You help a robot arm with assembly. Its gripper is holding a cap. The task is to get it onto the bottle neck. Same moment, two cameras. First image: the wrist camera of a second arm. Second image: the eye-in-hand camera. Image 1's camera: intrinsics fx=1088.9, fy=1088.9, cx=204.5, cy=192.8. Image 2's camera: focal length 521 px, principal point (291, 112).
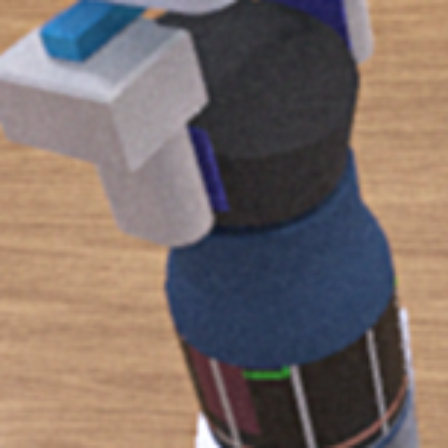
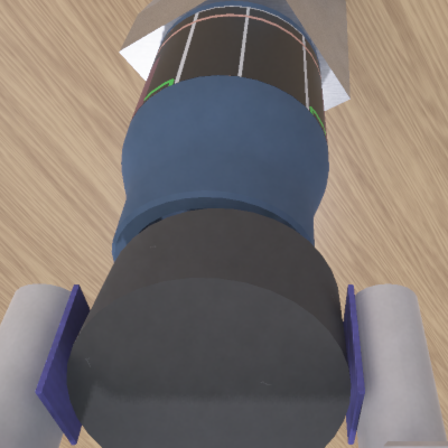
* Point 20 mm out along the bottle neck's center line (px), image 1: (239, 103)
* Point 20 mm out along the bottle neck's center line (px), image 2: (204, 344)
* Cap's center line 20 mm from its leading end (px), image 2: (211, 383)
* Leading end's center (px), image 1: (235, 141)
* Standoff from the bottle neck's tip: 11.1 mm
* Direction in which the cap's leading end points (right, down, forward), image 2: [0.00, -0.36, 0.93]

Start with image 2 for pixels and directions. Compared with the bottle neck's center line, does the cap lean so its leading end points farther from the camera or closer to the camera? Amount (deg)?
Farther, 16 degrees

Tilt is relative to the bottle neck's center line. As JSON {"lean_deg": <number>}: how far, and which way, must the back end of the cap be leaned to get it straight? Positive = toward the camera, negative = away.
{"lean_deg": -16}
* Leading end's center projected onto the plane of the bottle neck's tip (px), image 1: (244, 178)
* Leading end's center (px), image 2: (223, 308)
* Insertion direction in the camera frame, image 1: [0.21, 0.76, 0.61]

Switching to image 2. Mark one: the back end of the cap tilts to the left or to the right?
left

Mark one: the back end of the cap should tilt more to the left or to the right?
right
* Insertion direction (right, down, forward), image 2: [-0.01, -0.60, 0.80]
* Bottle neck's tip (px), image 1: (254, 171)
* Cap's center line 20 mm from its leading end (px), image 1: (239, 77)
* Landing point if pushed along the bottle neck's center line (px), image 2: (227, 267)

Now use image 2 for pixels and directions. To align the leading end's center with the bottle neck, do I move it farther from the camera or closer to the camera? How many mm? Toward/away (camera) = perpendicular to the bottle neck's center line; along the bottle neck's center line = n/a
Closer, 0.3 mm
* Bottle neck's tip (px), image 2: (214, 264)

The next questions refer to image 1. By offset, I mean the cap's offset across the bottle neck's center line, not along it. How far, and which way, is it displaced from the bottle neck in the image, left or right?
2.8 mm left

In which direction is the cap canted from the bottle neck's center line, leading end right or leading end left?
Left

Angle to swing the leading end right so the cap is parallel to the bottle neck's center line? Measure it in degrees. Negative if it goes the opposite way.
+12
